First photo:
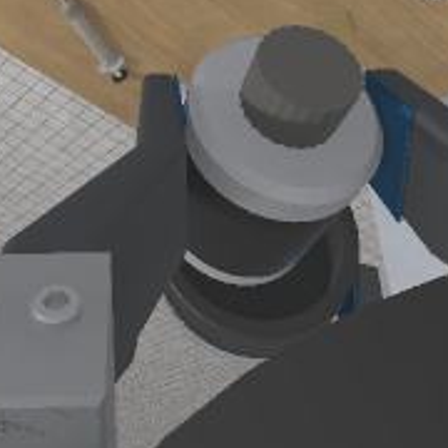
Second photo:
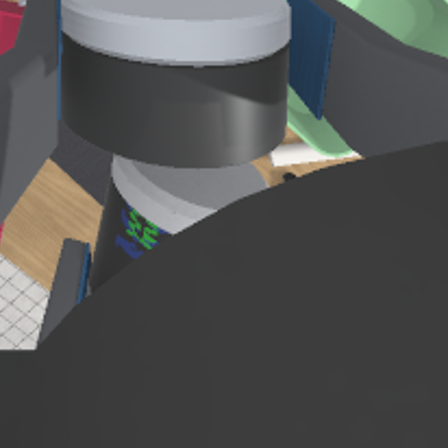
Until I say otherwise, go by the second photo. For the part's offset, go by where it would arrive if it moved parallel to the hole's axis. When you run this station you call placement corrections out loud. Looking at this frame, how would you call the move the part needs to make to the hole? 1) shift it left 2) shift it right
1

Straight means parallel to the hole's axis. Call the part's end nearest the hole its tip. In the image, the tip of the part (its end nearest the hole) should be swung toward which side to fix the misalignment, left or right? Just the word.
left
